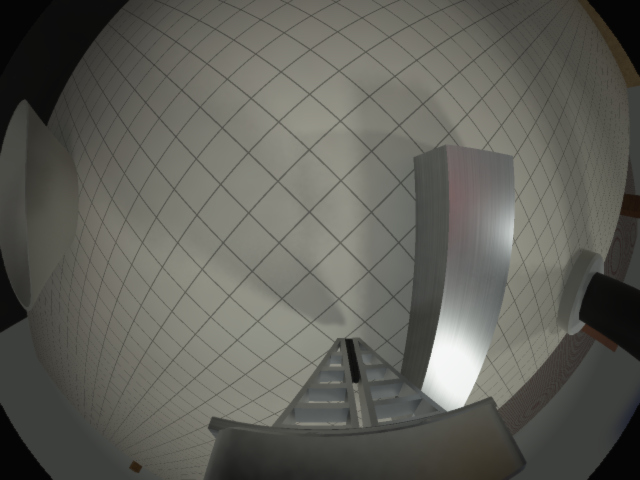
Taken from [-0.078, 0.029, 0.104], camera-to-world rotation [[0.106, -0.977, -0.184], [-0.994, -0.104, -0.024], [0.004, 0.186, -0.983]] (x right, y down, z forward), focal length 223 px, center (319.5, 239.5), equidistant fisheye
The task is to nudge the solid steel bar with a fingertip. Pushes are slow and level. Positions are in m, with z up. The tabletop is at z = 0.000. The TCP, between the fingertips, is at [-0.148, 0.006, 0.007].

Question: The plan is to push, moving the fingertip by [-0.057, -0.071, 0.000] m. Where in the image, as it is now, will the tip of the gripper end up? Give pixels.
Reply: [428, 398]

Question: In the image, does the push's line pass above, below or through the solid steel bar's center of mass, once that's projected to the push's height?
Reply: Below it

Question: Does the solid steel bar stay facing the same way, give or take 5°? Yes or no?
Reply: No
